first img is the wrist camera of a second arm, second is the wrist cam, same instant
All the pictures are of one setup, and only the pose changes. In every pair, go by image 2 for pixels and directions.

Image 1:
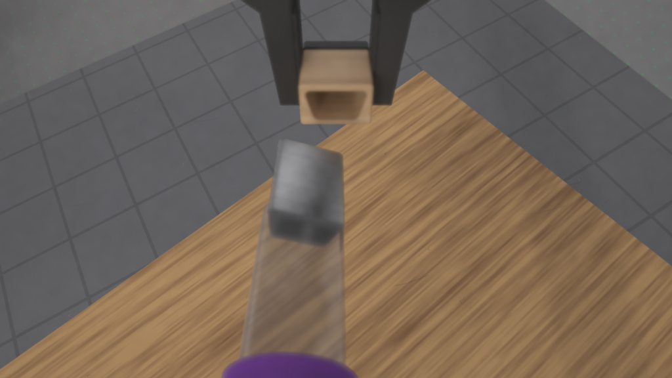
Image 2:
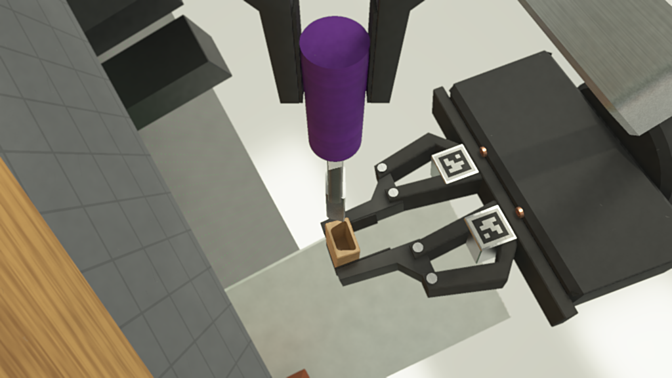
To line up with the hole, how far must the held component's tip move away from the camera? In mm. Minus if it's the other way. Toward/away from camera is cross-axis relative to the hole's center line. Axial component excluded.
-5.4
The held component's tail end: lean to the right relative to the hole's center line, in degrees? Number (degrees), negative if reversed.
0
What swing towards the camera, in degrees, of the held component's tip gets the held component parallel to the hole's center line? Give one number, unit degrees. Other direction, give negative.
0
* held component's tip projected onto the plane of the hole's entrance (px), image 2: [335, 226]

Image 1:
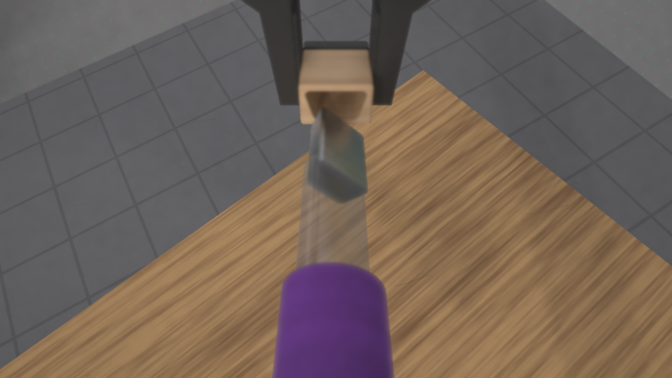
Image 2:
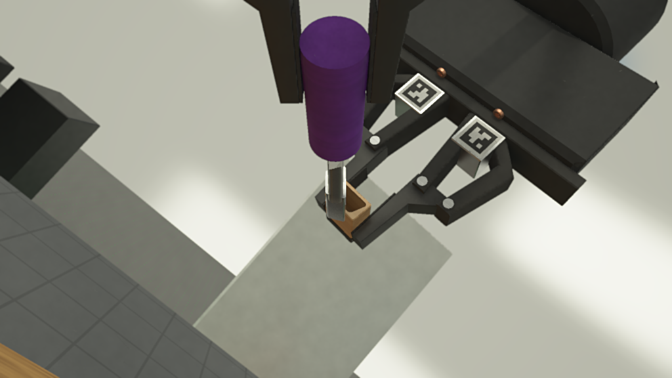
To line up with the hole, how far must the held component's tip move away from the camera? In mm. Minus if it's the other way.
+4.4
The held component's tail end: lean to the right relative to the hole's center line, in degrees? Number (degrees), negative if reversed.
0
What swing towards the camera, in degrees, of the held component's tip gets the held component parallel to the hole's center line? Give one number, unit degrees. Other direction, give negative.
0
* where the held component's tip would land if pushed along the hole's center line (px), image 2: [335, 207]

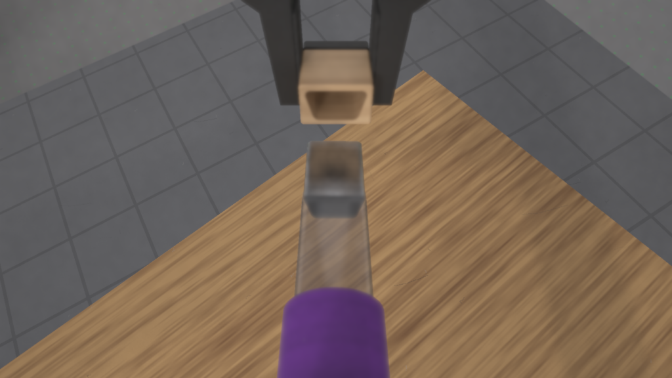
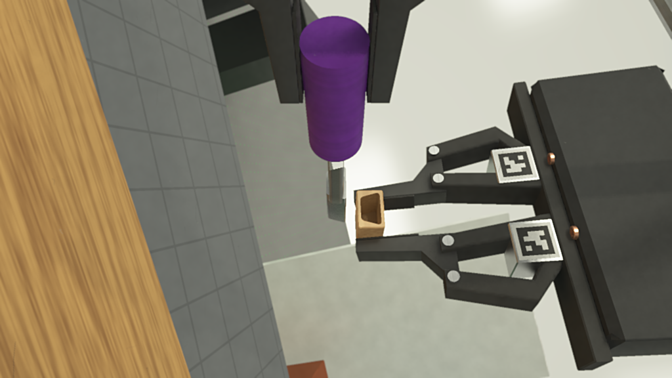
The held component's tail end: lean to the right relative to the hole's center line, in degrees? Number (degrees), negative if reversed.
0
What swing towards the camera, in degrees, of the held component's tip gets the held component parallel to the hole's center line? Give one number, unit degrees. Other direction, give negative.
0
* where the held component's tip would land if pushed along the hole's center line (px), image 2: [336, 208]

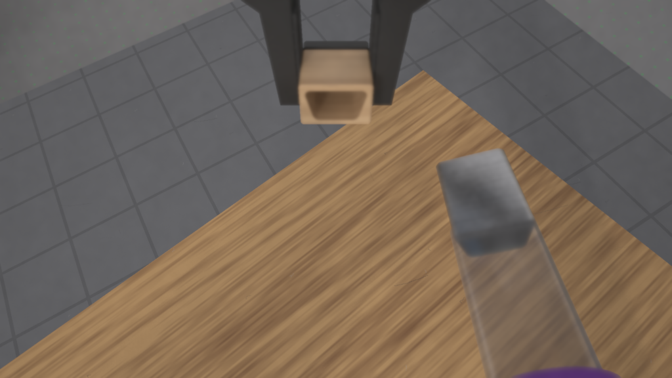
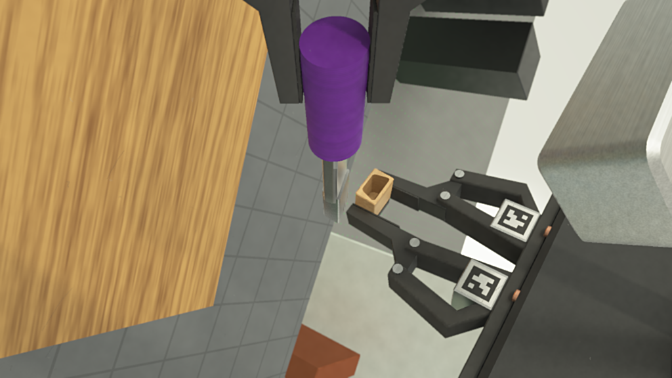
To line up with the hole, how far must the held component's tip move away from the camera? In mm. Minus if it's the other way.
+23.9
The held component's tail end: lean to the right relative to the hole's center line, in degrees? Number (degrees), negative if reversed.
0
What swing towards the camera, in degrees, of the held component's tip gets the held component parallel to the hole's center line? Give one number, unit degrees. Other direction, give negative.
0
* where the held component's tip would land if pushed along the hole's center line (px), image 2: [335, 227]
